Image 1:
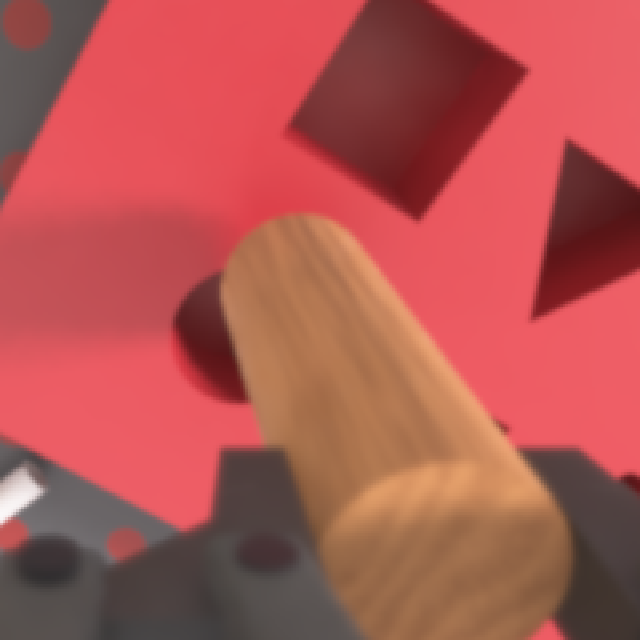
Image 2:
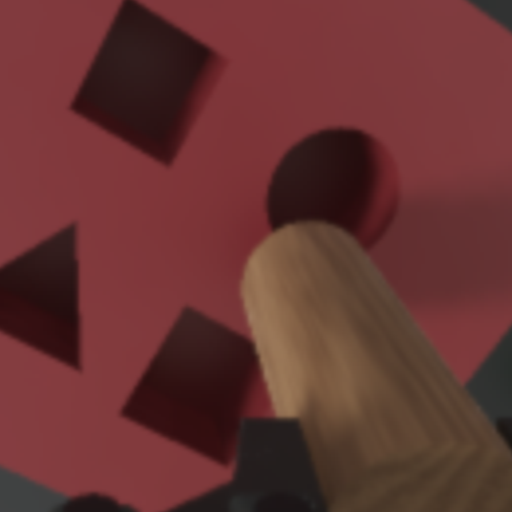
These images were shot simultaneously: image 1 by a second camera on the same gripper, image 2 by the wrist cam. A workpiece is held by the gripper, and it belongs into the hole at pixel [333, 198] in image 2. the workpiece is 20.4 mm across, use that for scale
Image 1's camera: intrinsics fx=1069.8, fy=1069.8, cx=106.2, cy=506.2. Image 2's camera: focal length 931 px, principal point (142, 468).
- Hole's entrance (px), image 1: (243, 337)
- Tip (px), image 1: (294, 287)
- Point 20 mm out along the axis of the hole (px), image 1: (251, 388)
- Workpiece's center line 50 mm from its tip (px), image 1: (372, 444)
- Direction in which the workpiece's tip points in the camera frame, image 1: [0.00, -0.49, 0.87]
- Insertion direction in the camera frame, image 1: [0.06, -0.49, 0.87]
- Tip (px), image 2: (305, 285)
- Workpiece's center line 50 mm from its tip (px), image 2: (373, 423)
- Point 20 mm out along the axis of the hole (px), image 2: (365, 229)
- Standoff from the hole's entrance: 10.4 mm
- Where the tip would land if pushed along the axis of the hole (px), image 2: (293, 265)
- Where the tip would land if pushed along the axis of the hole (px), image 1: (287, 265)

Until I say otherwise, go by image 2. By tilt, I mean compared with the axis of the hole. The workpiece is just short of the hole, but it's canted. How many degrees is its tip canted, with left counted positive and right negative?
-3°

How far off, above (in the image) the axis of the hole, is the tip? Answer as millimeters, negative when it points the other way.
-11.3

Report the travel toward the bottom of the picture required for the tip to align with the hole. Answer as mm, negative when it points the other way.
-11.3

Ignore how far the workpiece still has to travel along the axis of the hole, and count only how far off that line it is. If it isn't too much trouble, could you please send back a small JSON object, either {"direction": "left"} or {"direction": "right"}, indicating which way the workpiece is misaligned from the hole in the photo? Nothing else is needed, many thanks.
{"direction": "left"}

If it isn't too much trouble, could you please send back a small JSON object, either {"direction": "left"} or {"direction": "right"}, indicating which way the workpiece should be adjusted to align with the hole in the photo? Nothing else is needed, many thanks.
{"direction": "right"}
